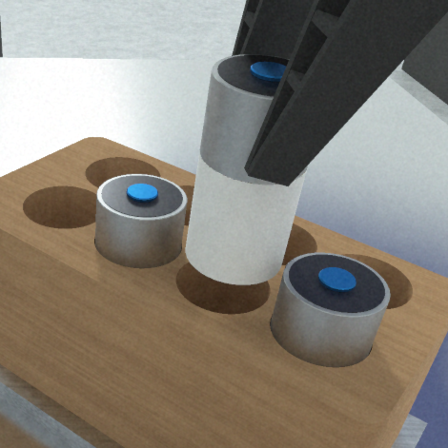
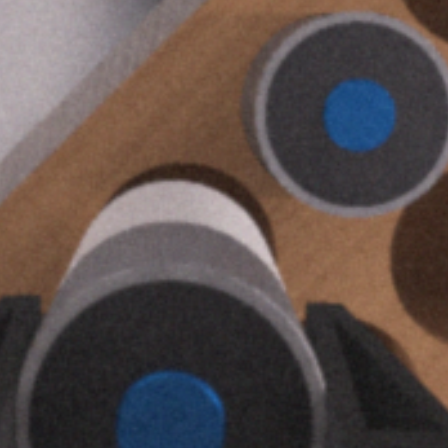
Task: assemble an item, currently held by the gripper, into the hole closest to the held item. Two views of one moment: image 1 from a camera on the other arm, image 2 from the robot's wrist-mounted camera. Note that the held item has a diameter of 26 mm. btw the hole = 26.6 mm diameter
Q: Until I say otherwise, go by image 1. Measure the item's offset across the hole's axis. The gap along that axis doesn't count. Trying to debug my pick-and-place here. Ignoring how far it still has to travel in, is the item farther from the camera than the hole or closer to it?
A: Closer

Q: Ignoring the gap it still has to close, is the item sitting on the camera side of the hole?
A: Yes

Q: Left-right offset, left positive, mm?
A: -1.3 mm

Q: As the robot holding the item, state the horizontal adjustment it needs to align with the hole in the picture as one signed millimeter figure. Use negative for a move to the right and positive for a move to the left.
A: +1.3 mm

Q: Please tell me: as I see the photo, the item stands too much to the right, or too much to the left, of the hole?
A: Too much to the right
